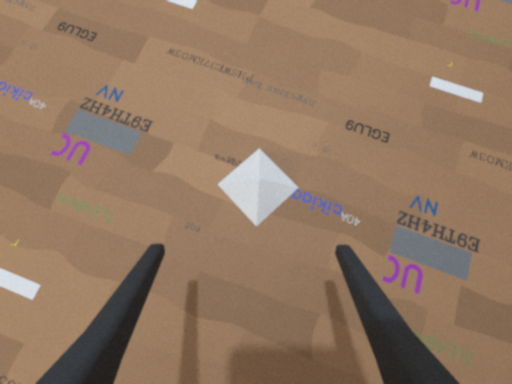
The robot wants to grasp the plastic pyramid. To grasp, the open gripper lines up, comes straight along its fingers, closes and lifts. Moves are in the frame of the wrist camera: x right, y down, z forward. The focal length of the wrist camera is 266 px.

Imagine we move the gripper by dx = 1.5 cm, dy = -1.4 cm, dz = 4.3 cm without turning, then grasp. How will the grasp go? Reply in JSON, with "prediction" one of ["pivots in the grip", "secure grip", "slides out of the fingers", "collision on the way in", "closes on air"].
{"prediction": "closes on air"}
